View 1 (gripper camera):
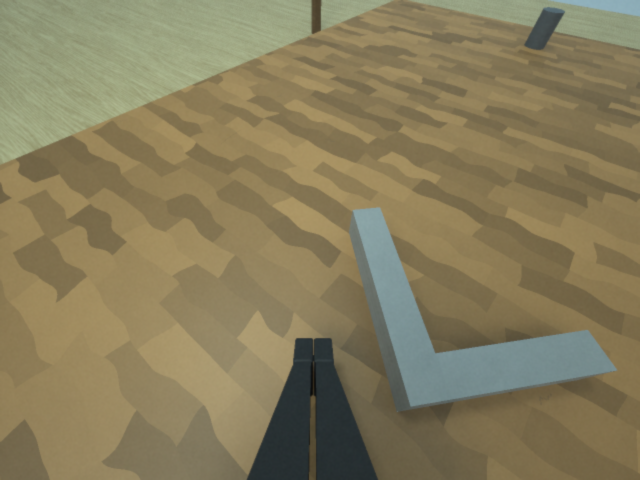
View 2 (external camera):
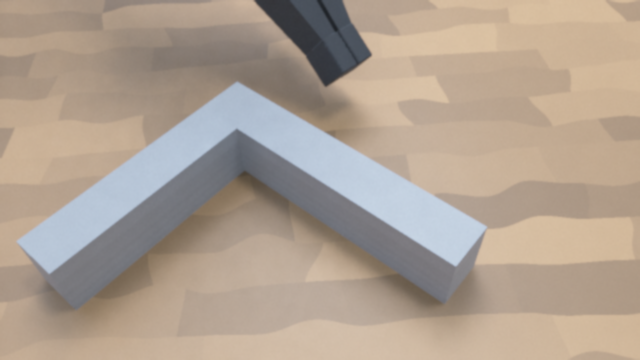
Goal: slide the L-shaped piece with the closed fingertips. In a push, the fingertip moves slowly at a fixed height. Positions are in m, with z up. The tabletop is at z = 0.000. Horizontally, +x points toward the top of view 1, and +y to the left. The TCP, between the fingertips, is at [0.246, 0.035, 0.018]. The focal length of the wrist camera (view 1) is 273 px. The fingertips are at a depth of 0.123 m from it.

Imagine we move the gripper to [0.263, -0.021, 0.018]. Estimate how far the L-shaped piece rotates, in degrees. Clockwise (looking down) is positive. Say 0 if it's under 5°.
0

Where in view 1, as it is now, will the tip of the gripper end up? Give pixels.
[428, 317]

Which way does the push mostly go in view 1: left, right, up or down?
right

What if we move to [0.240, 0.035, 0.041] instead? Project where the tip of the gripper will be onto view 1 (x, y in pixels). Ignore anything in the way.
[313, 353]

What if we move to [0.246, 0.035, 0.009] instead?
[312, 359]

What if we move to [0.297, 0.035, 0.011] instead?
[314, 265]
